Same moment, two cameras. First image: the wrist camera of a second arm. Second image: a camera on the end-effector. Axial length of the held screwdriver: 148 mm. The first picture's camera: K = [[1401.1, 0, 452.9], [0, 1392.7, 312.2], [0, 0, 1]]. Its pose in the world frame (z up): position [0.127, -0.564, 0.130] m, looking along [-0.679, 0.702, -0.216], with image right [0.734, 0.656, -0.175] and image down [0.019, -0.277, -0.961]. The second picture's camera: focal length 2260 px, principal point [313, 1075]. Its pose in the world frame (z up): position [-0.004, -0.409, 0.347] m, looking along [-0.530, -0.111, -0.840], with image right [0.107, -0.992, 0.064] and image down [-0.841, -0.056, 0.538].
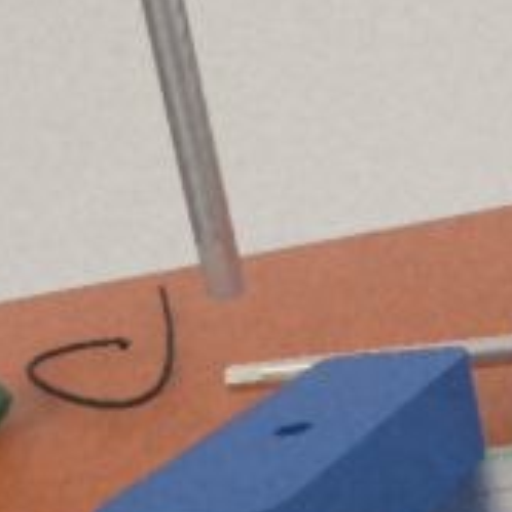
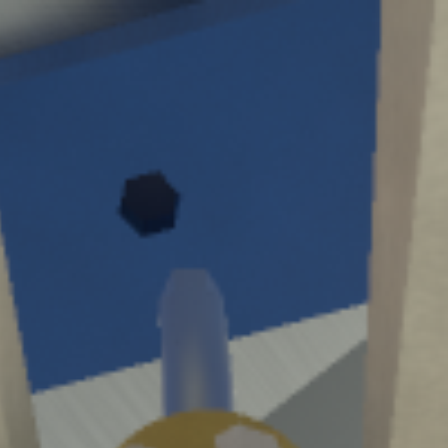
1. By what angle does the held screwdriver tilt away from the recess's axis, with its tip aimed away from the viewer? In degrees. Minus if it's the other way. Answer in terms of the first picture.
0

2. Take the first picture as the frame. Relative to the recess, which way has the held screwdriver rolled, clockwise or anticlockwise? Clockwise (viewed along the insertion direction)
Clockwise

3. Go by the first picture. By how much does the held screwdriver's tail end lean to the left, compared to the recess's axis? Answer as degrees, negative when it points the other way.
0

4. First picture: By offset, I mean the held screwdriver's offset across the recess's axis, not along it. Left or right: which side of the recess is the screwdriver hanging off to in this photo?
left

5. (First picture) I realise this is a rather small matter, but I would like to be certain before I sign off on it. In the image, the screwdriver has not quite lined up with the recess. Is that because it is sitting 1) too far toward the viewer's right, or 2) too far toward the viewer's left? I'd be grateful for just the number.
2

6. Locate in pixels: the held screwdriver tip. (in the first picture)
[227, 294]

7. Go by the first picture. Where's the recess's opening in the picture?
[292, 429]

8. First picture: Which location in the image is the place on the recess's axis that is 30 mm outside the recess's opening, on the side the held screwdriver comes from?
[258, 267]

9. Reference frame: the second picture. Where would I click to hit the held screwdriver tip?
[190, 296]

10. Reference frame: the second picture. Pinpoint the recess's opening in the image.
[149, 204]

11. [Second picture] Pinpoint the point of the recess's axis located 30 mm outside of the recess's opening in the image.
[150, 263]

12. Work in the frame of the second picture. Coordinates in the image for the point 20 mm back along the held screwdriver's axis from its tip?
[194, 344]

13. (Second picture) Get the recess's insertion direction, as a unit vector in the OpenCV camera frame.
[-0.06, -0.54, 0.84]

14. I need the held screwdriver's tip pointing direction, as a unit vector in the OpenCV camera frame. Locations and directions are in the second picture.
[-0.06, -0.54, 0.84]

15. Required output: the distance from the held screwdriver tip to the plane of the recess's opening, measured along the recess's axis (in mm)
26

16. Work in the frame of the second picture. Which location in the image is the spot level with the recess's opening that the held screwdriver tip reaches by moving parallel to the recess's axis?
[187, 242]

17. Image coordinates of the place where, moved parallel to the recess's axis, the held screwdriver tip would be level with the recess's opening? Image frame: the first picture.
[258, 436]
